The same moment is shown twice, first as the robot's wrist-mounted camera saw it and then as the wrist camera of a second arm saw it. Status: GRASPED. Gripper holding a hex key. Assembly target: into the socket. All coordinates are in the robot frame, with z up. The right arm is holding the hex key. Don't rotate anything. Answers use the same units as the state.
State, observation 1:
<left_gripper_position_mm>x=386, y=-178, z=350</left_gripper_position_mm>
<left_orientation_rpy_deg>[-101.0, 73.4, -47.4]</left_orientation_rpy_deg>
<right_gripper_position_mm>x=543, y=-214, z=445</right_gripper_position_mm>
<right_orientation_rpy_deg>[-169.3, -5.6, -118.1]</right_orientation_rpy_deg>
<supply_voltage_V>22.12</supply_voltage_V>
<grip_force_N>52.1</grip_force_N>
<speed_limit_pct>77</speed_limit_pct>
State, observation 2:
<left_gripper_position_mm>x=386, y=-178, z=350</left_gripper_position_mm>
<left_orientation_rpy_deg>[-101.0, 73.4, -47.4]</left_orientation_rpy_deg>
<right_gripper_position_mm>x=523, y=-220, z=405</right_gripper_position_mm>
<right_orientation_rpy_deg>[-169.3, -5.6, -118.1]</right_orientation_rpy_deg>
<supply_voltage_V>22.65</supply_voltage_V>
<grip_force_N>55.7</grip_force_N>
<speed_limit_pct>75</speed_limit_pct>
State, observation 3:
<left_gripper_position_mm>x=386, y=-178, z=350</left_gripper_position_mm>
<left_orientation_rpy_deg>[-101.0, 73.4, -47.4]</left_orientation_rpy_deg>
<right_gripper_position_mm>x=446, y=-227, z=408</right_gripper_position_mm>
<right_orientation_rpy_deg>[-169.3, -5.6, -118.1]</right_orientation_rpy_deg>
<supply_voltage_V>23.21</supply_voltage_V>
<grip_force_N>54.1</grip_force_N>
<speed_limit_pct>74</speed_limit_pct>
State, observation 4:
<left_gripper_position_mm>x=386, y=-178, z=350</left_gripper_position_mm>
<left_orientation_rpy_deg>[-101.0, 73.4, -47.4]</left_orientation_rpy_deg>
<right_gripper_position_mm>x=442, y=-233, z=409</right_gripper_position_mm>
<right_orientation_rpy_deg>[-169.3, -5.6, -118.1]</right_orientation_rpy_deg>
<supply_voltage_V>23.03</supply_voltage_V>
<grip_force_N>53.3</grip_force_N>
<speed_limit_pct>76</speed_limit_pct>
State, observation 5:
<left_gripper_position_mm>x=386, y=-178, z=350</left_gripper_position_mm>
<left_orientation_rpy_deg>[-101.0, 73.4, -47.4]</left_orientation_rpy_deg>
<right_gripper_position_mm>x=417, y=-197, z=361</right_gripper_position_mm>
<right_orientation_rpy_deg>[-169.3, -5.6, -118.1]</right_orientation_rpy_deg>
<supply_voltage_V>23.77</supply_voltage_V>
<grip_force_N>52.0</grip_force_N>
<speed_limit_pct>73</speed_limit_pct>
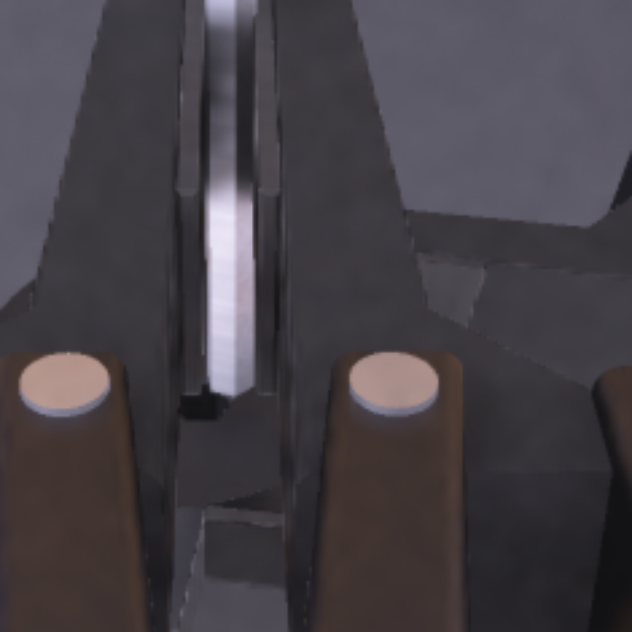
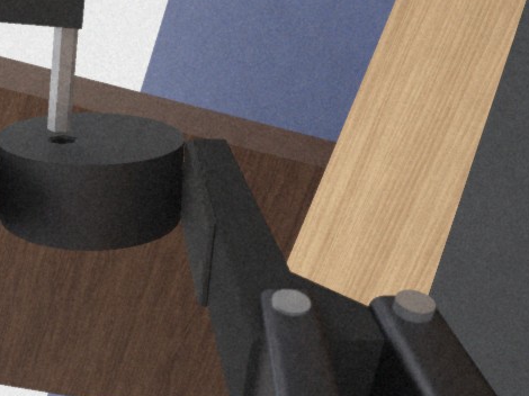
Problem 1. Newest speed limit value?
73%

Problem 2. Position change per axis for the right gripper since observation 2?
x=-106, y=23, z=-44

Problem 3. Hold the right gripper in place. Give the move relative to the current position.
x=0, y=0, z=0
